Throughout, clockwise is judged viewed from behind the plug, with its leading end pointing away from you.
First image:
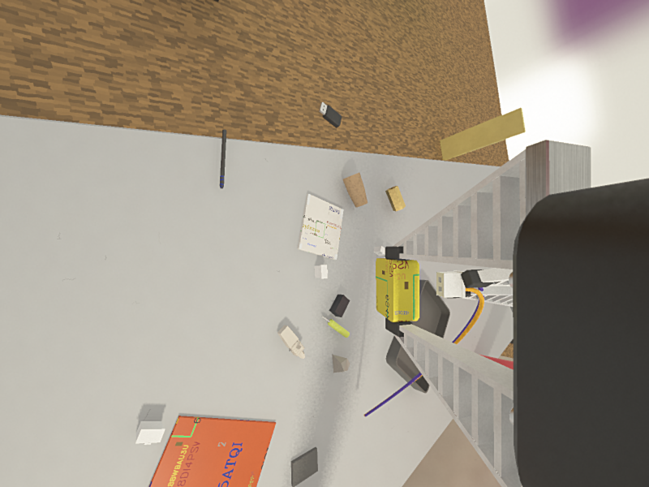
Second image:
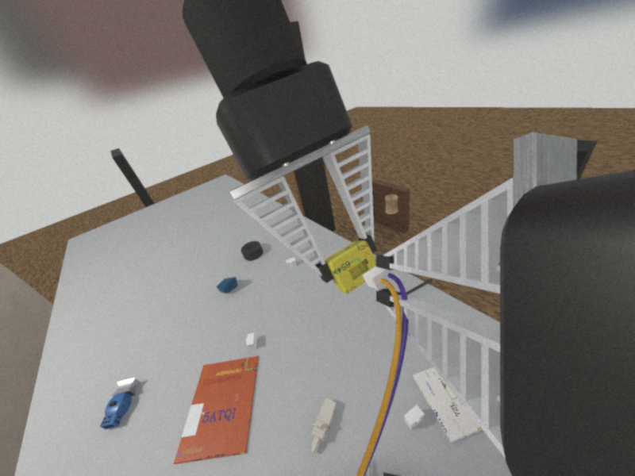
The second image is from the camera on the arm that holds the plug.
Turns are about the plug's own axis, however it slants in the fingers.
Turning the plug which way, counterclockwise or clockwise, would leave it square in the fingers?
clockwise
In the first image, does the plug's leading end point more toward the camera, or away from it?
toward
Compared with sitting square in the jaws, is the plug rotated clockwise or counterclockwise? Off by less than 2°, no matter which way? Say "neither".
counterclockwise
